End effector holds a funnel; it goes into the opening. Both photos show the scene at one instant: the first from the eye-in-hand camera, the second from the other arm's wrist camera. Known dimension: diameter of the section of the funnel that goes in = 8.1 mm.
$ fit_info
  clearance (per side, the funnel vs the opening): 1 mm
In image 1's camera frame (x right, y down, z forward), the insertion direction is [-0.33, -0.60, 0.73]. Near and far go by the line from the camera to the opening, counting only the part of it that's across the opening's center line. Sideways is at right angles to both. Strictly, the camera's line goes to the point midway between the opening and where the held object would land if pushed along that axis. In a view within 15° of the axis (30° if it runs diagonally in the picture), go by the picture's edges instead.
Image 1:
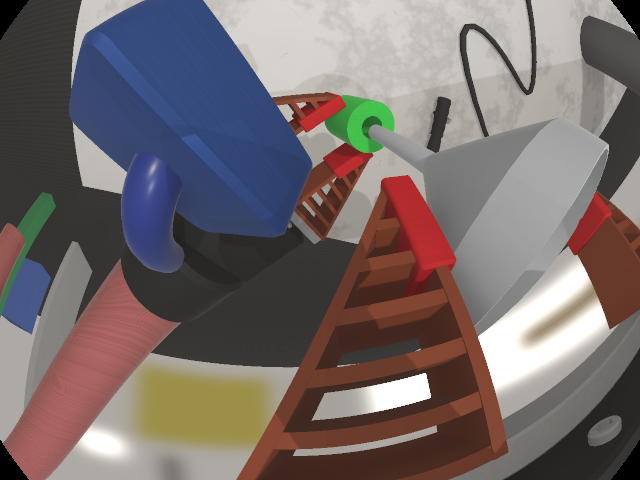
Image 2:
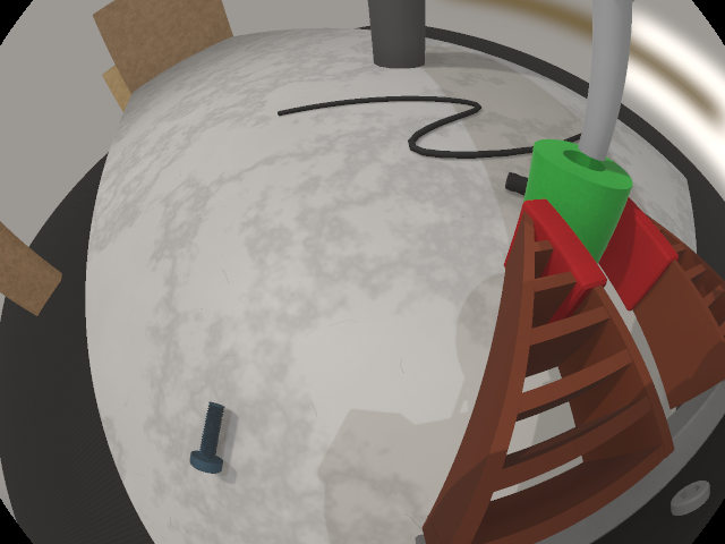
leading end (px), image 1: (375, 131)
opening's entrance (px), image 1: (372, 127)
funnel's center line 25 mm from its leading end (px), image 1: (413, 153)
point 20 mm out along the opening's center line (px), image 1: (400, 140)
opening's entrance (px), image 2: (584, 159)
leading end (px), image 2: (591, 153)
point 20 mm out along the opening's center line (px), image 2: (598, 67)
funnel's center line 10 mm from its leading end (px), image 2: (602, 109)
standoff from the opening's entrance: 1.6 mm
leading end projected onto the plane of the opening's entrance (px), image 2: (590, 160)
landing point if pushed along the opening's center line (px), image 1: (373, 130)

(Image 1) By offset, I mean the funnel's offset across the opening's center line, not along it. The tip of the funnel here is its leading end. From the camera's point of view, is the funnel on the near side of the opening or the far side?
The far side.

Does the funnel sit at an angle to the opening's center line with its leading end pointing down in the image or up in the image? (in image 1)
up

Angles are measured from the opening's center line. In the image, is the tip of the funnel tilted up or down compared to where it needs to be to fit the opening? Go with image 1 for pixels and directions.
up

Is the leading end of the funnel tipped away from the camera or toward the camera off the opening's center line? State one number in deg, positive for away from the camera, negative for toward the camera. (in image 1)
-1.5

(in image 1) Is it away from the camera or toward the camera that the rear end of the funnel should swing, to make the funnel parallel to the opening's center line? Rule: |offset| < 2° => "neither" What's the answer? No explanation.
neither
